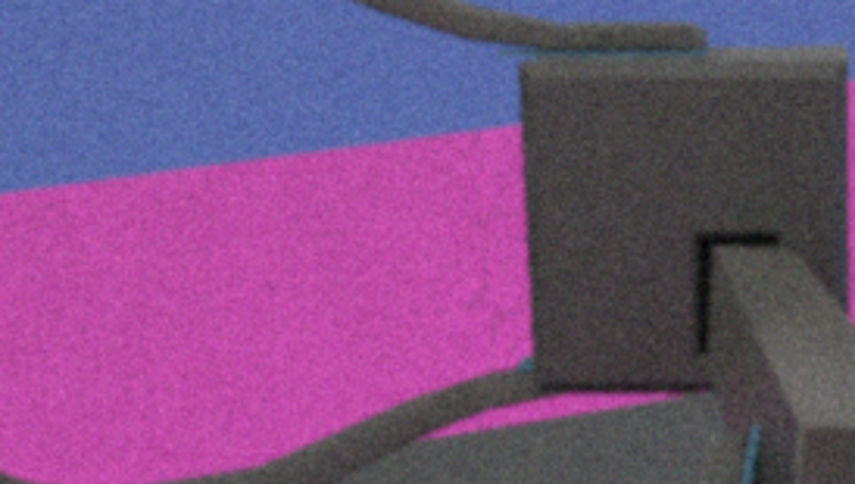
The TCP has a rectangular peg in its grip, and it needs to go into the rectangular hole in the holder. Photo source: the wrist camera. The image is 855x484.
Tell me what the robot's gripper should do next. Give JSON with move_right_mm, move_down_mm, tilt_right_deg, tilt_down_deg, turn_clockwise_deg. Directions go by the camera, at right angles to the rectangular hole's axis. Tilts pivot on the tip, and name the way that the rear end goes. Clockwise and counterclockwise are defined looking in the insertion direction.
{"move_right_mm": -1.4, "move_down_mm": -1.0, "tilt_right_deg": -9, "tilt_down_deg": 2, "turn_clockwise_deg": -4}
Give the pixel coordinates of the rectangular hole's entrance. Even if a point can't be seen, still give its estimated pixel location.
(738, 297)
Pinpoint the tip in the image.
(749, 308)
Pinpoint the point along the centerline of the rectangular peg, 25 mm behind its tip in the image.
(773, 355)
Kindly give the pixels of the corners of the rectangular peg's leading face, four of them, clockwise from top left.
(713, 245), (792, 248), (785, 368), (707, 366)
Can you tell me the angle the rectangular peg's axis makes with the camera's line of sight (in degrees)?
11.9
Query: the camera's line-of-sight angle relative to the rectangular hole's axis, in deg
12.5
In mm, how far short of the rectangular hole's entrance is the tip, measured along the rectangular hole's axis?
Unclear when looking along the axis: roughly 0 to 9 mm. A side view would help.
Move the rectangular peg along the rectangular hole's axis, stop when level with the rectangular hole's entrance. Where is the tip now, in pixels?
(750, 306)
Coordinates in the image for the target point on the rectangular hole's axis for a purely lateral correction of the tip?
(737, 299)
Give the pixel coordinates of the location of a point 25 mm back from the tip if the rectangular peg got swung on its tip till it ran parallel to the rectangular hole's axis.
(734, 362)
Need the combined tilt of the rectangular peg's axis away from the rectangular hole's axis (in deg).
8.9
